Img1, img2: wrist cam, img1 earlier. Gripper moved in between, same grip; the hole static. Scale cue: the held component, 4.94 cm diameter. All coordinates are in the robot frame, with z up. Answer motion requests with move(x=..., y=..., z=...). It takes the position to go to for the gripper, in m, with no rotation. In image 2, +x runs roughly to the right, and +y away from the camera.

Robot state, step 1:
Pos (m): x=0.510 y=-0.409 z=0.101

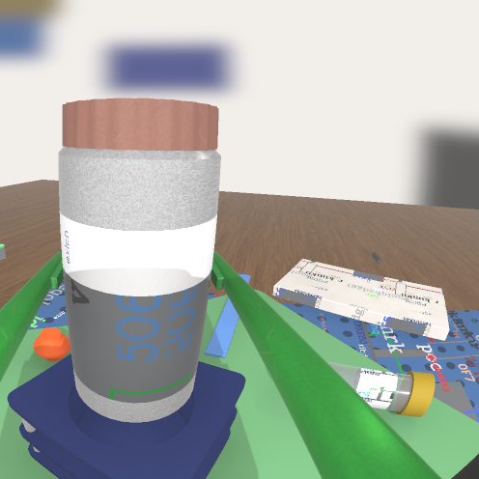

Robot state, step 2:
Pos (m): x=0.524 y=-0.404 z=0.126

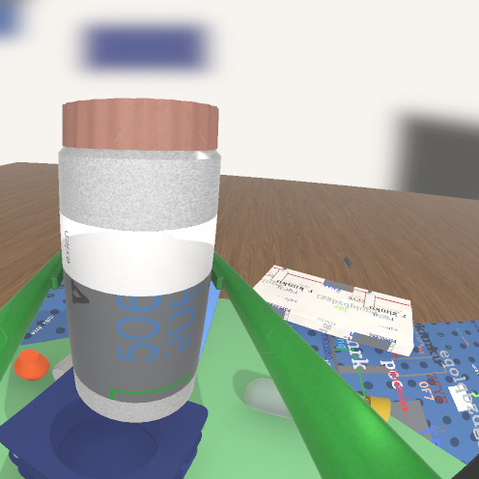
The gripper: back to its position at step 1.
move(x=0.510, y=-0.409, z=0.101)
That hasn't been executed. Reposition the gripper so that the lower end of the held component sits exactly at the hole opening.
move(x=0.510, y=-0.413, z=0.096)
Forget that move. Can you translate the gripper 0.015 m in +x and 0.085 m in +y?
move(x=0.539, y=-0.319, z=0.126)
